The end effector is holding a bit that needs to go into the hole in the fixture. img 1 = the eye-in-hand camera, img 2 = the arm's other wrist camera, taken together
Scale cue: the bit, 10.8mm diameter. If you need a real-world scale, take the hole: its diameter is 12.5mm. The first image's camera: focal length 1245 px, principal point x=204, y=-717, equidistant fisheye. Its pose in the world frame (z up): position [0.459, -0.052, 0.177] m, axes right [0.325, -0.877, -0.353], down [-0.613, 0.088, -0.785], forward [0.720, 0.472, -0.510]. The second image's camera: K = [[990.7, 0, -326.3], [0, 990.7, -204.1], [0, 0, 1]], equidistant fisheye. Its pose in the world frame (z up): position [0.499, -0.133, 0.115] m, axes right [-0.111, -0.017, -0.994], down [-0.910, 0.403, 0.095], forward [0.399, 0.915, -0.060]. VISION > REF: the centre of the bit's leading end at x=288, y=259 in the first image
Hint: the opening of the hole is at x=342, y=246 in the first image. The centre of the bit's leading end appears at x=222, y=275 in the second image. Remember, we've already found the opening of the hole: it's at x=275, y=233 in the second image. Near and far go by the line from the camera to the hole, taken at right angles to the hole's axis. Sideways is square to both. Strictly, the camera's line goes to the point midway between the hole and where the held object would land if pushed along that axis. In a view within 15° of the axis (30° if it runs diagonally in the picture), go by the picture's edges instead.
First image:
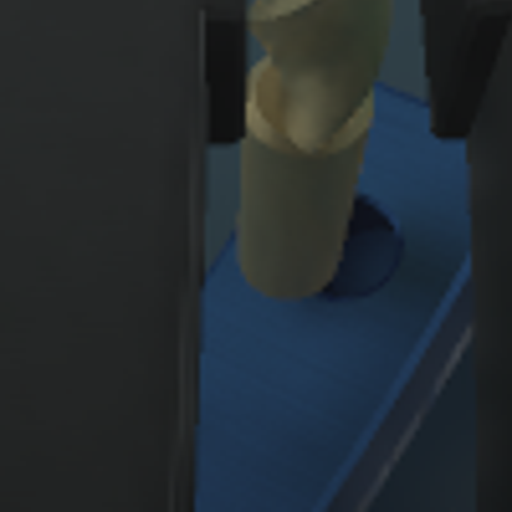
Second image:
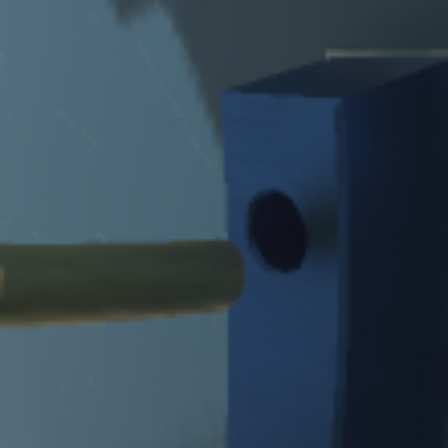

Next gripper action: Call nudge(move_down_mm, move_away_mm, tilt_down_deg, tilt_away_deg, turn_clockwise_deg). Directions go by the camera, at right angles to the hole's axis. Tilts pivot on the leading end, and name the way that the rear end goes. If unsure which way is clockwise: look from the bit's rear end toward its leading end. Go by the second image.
nudge(-2.9, -4.2, 11, 13, 0)
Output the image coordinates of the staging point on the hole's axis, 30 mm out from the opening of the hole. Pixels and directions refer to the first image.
x=286, y=204
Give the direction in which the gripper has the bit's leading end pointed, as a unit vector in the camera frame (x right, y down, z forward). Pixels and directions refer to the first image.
[0.02, 0.89, 0.45]
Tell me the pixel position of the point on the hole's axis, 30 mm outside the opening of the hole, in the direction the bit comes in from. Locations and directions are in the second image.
x=109, y=294
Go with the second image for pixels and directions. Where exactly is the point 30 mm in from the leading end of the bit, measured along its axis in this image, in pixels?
x=68, y=284
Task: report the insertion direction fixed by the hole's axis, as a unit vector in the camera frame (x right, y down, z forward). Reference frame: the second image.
[0.98, -0.07, 0.16]
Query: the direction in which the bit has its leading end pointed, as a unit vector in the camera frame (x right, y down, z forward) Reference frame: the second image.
[0.95, 0.22, 0.23]
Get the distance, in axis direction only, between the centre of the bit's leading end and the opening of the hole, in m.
0.008 m
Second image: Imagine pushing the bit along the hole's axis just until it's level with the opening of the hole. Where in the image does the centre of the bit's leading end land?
x=264, y=258
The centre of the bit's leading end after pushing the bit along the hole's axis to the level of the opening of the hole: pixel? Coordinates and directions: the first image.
x=304, y=268
